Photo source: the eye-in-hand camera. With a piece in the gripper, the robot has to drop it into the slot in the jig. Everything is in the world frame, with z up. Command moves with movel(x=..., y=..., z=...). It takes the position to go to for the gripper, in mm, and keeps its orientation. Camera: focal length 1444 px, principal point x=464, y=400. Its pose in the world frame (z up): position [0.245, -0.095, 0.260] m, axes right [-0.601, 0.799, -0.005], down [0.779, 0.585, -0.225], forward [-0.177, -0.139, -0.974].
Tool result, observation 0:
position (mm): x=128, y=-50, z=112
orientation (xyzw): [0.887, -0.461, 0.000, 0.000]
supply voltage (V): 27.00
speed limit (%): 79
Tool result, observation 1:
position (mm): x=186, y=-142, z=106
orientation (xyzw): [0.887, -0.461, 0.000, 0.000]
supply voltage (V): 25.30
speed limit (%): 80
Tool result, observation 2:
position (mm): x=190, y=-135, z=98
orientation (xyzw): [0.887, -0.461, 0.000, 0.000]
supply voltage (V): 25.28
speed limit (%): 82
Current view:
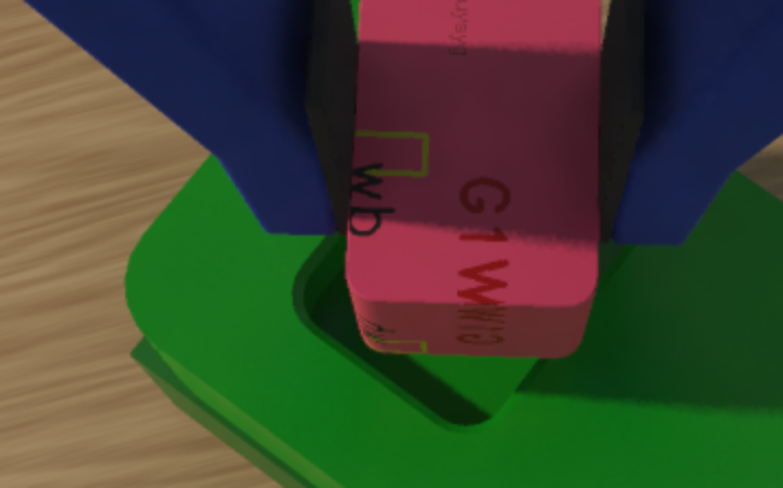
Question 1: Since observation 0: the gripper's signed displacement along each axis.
x=62, y=-85, z=-14

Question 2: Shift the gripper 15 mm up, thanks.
movel(x=190, y=-135, z=113)

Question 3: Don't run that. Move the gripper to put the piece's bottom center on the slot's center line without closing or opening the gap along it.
movel(x=190, y=-134, z=98)
